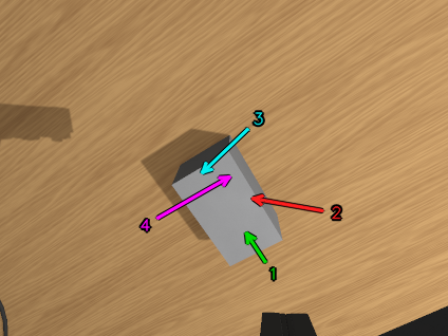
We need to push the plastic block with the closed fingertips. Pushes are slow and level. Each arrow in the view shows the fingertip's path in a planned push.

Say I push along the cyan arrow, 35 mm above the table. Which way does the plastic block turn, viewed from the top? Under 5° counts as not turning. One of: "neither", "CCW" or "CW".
CCW
